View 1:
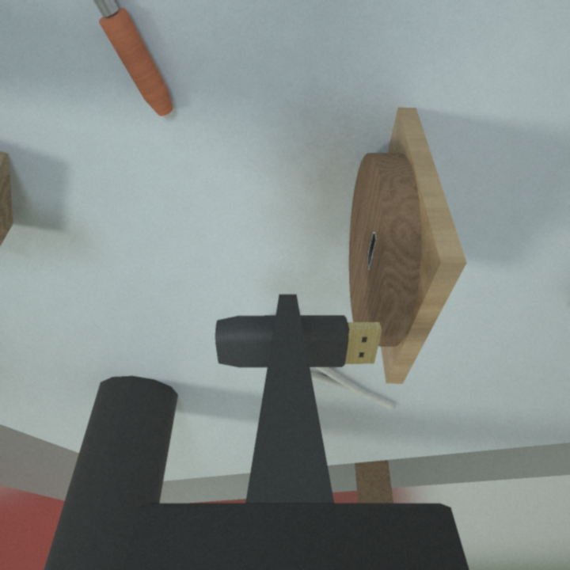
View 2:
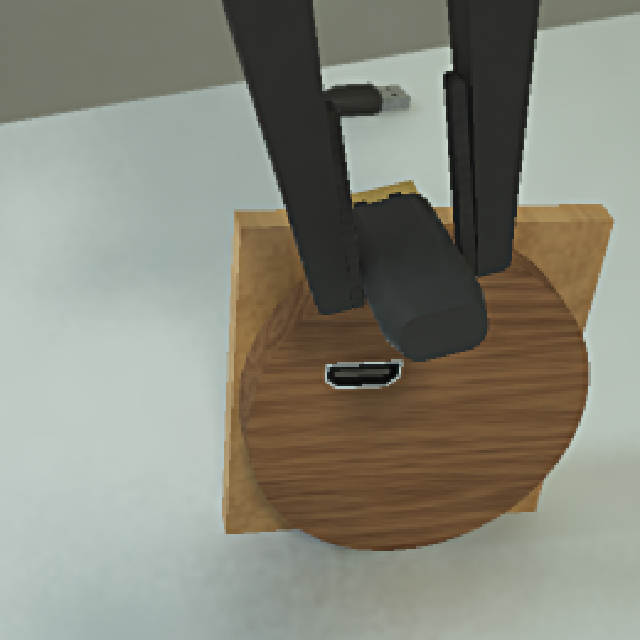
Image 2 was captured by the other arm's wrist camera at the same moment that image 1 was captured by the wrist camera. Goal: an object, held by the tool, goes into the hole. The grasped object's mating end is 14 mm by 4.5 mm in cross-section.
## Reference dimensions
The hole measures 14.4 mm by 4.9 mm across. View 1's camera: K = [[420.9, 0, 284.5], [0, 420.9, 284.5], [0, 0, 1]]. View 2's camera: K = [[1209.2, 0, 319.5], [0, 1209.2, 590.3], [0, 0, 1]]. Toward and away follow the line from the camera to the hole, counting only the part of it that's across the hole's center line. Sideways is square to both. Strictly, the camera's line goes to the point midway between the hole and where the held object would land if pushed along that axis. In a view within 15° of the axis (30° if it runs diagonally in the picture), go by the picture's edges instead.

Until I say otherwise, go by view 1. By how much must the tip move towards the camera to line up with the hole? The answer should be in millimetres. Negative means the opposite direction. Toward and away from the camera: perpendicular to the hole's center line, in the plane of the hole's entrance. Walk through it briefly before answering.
View 1: tip at [376, 341], hole at [371, 249]
View 2: tip at [372, 200], hole at [363, 375]
Let g be the gap along the axis, d the offset away from view 1's camera, and s the offset downward in view 1
s ≈ 28.3 mm
In view 1 it looks -2.1 mm out along the axis: 0.98 g + 0.19 d - 0.02 s = -2.1
In view 2 it looks -26.5 mm out along the axis: 0.6 g + 0.71 d - 0.37 s = -26.5
Solving: g = 3.4 mm, d = -25.4 mm
So: -25.4
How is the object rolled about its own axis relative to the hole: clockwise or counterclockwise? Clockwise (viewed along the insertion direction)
Counterclockwise
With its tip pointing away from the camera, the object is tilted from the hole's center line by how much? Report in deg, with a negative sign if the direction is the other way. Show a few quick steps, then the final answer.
If it were straight, the object would be seen about 78° from end-on
It's seen about 77° from end-on
Its back end leans 78 - 77 = 1° towards the camera, so its tip points away from the camera
So: 1
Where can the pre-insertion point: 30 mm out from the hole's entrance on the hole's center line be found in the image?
[283, 248]
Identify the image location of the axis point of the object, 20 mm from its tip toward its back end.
[305, 341]
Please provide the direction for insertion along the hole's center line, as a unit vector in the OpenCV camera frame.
[1.00, 0.01, -0.01]
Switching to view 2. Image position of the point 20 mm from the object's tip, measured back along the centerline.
[402, 255]
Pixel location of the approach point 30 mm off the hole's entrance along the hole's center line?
[402, 469]
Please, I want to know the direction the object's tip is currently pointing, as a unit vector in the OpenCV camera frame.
[-0.20, -0.67, 0.72]
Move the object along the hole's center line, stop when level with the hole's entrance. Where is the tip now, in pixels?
[368, 192]
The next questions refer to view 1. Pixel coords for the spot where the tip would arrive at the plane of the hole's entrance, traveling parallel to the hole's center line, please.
[388, 341]
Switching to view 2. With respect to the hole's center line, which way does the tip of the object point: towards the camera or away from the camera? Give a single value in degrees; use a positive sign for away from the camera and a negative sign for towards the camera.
2
